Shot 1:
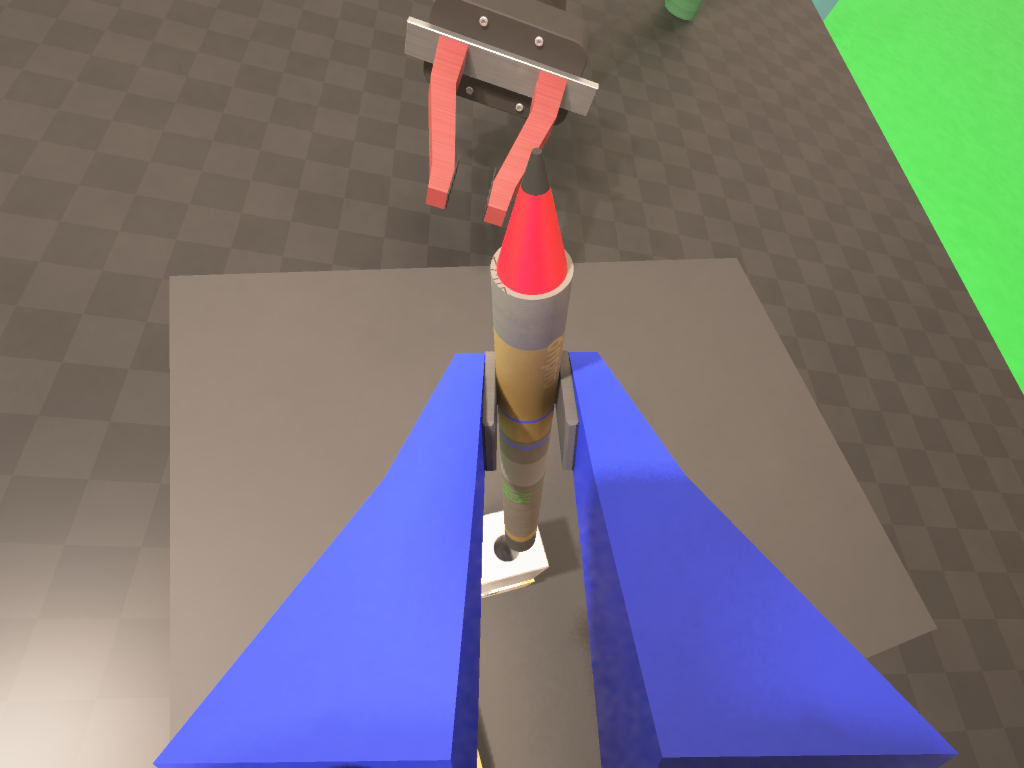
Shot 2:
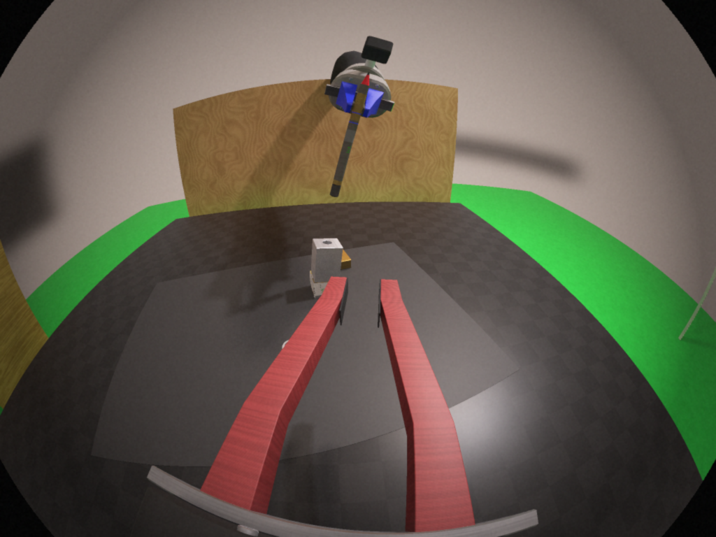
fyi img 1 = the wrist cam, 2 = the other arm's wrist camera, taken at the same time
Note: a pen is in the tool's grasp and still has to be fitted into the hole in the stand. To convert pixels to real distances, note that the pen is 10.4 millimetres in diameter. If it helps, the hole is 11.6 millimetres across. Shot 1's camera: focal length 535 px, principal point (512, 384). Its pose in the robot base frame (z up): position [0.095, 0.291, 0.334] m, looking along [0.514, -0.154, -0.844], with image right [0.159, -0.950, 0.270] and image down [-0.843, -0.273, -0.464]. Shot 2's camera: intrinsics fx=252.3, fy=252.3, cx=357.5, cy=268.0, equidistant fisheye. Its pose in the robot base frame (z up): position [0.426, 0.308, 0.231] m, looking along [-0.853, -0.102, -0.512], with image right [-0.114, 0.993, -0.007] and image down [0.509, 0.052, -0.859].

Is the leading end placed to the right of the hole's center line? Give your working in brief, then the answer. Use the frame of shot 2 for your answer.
Leading end at (333, 195), hole at (327, 242)
Gap along the axis ≈ 56.3 mm
Pushed straight in, it lands at (329, 240)
Its miss has a component of 2.2 px to the right
Scale that way ≈ 0.82 px/mm
Offset = 2.2 / 0.82 = 2.7 mm
Final answer: yes
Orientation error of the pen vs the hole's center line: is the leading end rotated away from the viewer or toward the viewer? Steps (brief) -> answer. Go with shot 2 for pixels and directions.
If it were straight, the pen would be seen about 78° from end-on
It's seen about 74° from end-on
Its rear end leans 78 - 74 = 4° toward the viewer, so its leading end points away from the viewer
Final answer: away
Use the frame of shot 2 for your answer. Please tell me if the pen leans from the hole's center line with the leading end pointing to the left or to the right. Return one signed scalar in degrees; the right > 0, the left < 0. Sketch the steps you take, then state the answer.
Leading end at (333, 195)
50 mm back along its center line: (344, 154)
If it were straight, that would be at (338, 153)
The difference has a component of 6.2 px to the right
At about 0.91 px/mm, that's 6.2 / 0.91 = 6.8 mm
Its rear end leans asin(6.8 / 50) = 8° that way, so its leading end points to the left
Final answer: -8
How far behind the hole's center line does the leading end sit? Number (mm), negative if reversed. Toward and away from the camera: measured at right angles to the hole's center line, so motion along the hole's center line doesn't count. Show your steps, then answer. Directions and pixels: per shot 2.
Leading end at (333, 195), hole at (327, 242)
Gap along the axis ≈ 56.3 mm
Pushed straight in, it lands at (329, 240)
Its miss has a component of 1.9 px away from the viewer
Scale that way ≈ 0.31 px/mm
Offset = 1.9 / 0.31 = 6.1 mm
Final answer: 6.1
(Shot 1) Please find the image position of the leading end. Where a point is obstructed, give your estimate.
(520, 536)
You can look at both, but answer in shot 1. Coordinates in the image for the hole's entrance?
(507, 547)
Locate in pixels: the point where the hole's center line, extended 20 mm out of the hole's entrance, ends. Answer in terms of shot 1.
(513, 539)
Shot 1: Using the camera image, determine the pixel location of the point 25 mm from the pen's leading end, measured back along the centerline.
(521, 515)
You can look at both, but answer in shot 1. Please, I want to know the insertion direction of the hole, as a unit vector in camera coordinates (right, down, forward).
[-0.13, 0.44, 0.89]
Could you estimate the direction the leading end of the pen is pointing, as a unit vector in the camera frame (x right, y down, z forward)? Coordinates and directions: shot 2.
[-0.27, 0.82, 0.50]
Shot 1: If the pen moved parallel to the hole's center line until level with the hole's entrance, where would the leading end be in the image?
(500, 561)
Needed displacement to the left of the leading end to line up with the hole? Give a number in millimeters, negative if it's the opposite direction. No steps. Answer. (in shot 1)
-2.7
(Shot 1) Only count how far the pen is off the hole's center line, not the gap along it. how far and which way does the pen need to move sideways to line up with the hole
2.7 mm right
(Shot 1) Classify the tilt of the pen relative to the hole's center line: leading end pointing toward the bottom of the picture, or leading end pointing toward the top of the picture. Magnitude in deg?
4 deg down
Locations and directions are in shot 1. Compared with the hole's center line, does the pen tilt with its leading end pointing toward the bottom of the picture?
yes
